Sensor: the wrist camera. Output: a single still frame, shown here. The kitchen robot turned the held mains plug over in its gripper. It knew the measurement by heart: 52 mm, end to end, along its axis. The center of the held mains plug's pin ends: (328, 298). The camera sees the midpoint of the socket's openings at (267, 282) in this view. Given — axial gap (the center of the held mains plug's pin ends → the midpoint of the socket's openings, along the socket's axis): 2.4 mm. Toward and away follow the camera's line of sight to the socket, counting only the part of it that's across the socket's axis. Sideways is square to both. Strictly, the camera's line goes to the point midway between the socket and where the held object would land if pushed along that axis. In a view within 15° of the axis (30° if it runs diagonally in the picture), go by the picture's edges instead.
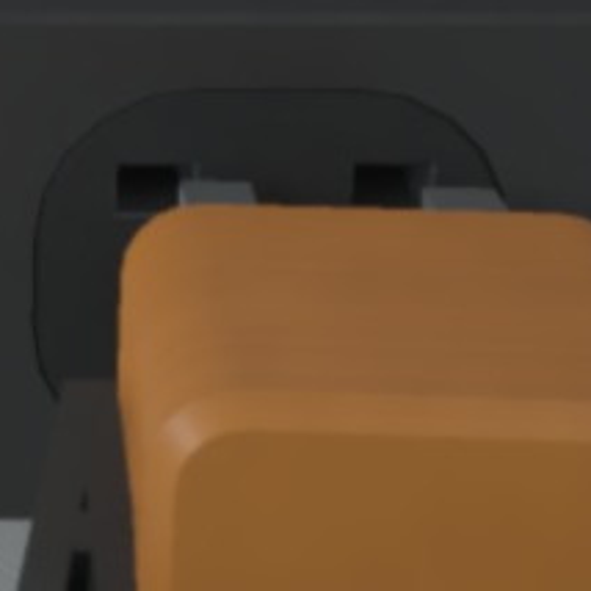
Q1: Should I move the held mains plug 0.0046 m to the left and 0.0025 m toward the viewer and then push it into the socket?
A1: Not yet. Tilt the held mains plug's rear end 3 degrees to the right and 4 degrees away from the viewer, pivoting on its tip. Then make that move, and guide it straight in.
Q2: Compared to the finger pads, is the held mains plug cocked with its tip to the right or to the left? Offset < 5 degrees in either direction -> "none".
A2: none
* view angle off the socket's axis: 29 degrees
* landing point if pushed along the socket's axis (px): (322, 286)
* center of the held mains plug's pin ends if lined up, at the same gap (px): (272, 294)
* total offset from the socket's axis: 0.0052 m
